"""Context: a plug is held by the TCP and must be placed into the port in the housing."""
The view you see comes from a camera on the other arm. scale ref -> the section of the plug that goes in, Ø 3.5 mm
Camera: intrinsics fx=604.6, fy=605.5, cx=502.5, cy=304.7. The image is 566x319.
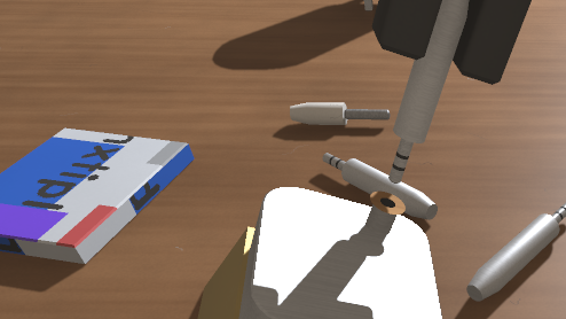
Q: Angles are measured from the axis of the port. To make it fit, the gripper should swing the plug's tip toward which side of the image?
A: Left

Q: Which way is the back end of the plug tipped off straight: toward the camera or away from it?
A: The back end is tipped away from the camera.

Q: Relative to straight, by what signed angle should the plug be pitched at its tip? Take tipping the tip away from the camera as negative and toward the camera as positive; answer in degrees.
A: -5°

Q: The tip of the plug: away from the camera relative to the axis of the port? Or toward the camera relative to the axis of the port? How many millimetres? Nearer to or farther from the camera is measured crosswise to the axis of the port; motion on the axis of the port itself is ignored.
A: Away, 11 mm

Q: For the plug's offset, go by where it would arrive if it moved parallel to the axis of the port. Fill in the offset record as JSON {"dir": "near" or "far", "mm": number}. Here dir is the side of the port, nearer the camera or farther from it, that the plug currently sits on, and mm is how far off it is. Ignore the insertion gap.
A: {"dir": "far", "mm": 11}
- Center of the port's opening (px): (387, 202)
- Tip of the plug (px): (394, 181)
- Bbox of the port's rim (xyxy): [380, 197, 395, 207]
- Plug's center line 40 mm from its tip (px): (440, 37)
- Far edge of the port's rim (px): (389, 199)
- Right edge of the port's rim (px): (395, 206)
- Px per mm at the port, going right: 3.9
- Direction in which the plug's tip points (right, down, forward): [-0.38, 0.76, 0.52]

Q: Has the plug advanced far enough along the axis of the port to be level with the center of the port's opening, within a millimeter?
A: Yes
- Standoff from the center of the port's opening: 1 mm
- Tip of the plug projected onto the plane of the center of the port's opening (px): (393, 182)
